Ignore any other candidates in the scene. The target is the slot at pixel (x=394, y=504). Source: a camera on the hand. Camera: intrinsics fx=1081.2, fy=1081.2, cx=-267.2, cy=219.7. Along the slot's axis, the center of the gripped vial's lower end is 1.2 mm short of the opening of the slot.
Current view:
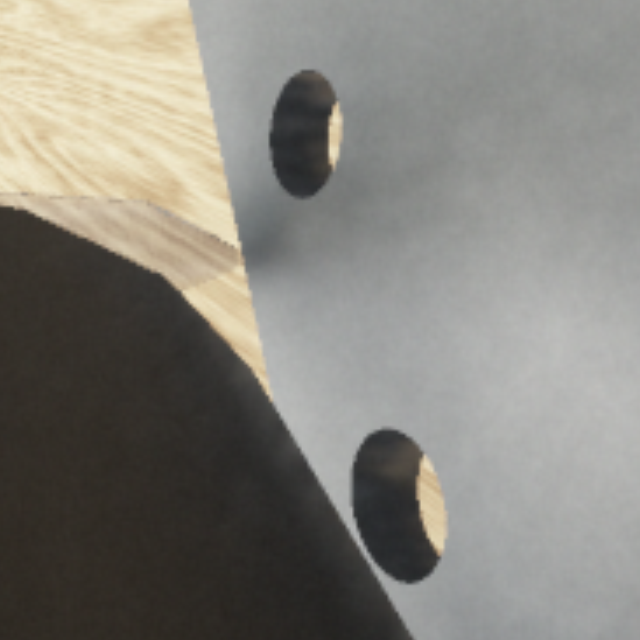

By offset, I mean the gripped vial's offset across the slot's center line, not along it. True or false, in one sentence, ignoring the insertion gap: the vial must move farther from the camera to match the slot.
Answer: False, it must not move farther from the camera.

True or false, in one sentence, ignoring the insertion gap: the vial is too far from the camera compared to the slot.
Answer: True, it is too far from the camera.
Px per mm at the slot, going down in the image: 13.5
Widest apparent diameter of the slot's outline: 157 px
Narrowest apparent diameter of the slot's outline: 90 px

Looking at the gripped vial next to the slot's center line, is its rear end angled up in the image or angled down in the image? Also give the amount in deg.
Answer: Up, 2 degrees
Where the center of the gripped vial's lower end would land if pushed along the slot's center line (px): (243, 258)
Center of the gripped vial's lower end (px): (231, 258)
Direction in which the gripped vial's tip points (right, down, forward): [0.99, 0.06, 0.09]
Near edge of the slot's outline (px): (445, 515)
